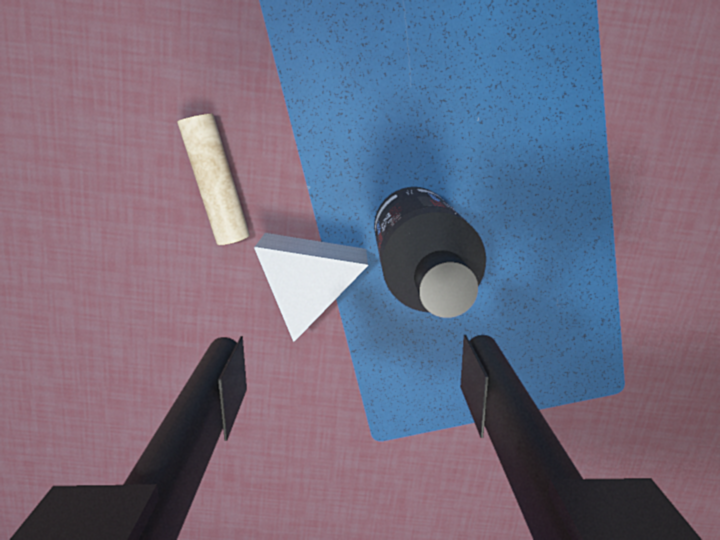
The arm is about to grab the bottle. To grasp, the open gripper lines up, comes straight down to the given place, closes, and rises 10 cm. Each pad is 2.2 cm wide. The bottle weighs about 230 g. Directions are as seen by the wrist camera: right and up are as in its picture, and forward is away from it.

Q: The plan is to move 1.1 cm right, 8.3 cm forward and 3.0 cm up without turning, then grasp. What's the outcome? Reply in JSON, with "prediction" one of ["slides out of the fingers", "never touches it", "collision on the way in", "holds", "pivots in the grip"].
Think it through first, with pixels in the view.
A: Open fingertips: (302, 278) and (450, 277)
Their height above the table: 12.0 cm
Way in: a finger hits the bottle at (464, 273).
Answer: {"prediction": "collision on the way in"}

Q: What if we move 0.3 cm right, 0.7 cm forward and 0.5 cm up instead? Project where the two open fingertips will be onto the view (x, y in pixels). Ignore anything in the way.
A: (257, 345) and (466, 343)

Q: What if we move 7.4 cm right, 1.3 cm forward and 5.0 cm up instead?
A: (443, 227) and (643, 226)

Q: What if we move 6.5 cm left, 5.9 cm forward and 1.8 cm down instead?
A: (138, 377) and (302, 375)

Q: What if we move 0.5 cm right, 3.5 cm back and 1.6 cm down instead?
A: (235, 440) and (505, 437)
